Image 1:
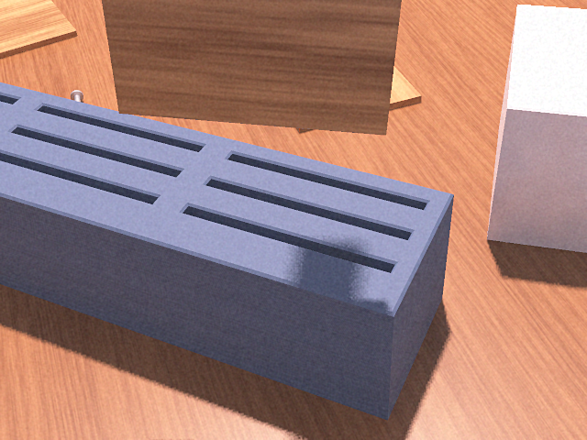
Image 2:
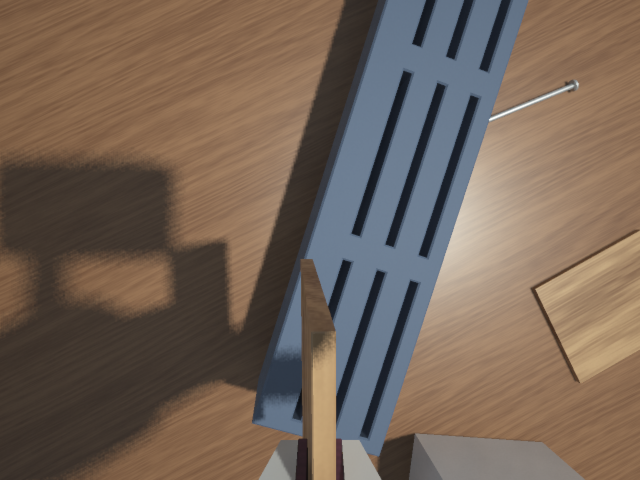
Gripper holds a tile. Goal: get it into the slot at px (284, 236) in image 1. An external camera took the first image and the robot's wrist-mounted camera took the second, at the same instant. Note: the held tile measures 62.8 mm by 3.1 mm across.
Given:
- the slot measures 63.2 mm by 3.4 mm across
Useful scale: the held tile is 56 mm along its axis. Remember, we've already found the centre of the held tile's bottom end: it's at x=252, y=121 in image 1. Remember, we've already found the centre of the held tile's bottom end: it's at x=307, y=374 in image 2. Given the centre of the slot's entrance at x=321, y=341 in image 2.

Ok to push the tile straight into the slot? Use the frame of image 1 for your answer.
Not yet. Tilt the tile's tail end 3° left, pivoting on its leading end. Roll it 18° clockwise, as seen from its tail end. Shift the tile 5.9 mm right and 6.8 mm to the far side. Then push it straight in.
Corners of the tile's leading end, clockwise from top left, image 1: x=122, y=106, x=386, y=128, x=386, y=135, x=119, y=114
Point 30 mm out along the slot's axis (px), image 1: x=278, y=148
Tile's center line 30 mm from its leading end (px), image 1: x=249, y=4
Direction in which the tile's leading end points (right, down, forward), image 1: [-0.02, 0.73, 0.68]
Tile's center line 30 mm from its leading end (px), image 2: x=313, y=443
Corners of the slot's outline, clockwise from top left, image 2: x=343, y=259, x=351, y=262, x=300, y=421, x=292, y=419
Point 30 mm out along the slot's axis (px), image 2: x=331, y=371
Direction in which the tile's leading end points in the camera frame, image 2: [-0.07, -0.12, 0.99]
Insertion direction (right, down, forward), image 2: [-0.09, -0.06, 0.99]
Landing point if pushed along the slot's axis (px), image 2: x=300, y=329
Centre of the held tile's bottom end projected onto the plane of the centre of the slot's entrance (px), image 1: x=263, y=254

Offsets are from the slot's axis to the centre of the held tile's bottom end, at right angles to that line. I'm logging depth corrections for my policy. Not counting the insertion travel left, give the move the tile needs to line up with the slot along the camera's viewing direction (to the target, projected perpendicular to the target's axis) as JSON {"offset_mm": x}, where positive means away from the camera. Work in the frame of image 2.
{"offset_mm": 6.1}
